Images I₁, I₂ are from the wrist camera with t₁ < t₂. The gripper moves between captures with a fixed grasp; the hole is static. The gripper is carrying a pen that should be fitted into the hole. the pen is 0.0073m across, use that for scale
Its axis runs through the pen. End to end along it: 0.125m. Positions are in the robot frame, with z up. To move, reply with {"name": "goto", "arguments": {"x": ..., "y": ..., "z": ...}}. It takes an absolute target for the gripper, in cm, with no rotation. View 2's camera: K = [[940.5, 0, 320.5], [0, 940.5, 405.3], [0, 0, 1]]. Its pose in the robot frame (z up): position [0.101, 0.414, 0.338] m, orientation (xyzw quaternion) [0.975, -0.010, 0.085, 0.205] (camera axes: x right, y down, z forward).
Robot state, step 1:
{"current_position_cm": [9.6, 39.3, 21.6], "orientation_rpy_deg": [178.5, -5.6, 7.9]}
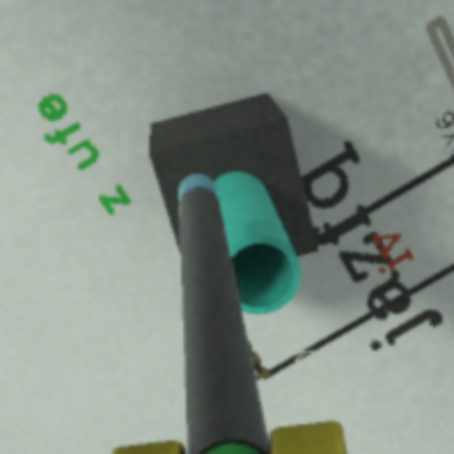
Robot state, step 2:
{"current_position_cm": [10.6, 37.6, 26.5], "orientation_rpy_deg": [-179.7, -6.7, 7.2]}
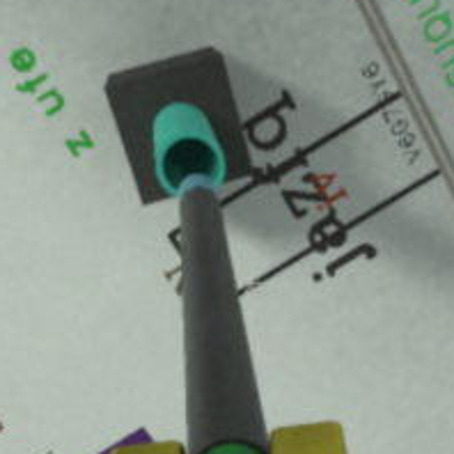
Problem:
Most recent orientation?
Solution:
[-179.7, -6.7, 7.2]
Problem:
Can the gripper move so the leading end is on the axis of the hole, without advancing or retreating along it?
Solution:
{"name": "goto", "arguments": {"x": 10.7, "y": 37.2, "z": 26.5}}
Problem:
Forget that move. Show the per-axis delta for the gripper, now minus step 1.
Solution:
[1.0, -1.7, 4.9]
